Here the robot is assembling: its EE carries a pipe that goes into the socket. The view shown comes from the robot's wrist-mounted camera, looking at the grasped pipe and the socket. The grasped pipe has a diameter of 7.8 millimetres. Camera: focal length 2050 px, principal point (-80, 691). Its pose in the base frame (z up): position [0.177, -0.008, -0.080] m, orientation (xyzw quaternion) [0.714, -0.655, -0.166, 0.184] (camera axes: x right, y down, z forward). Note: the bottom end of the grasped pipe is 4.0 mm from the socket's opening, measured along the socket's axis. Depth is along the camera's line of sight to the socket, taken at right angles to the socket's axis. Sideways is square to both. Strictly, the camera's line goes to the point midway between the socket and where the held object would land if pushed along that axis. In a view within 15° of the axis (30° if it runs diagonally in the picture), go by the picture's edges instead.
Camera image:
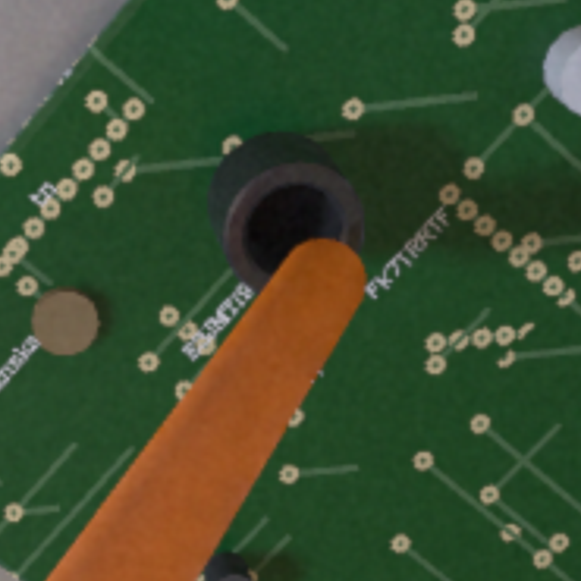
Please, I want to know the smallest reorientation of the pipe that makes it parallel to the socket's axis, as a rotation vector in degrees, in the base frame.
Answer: [20, 0, 0]

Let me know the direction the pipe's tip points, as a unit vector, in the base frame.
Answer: [0.01, -0.34, -0.94]

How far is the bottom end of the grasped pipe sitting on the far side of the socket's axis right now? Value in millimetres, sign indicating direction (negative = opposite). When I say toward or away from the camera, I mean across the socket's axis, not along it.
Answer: +4

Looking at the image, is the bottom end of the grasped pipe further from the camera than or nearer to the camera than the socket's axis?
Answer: further

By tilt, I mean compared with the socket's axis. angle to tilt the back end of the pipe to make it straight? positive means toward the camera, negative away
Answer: -12°

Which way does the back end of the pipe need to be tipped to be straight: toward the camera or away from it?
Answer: The back end needs to be tipped away from the camera.

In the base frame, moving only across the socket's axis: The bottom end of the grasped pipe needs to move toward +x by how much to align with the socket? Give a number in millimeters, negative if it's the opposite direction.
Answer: +3

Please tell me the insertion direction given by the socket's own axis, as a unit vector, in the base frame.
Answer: [0.00, 0.00, -1.00]

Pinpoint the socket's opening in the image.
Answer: (294, 234)

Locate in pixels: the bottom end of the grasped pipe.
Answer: (323, 281)

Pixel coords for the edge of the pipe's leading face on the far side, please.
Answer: (341, 318)

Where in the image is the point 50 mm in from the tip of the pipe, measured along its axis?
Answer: (198, 469)

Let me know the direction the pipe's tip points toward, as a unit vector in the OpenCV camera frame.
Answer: [0.34, -0.43, 0.83]

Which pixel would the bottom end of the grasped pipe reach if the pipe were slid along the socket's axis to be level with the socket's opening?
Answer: (315, 268)
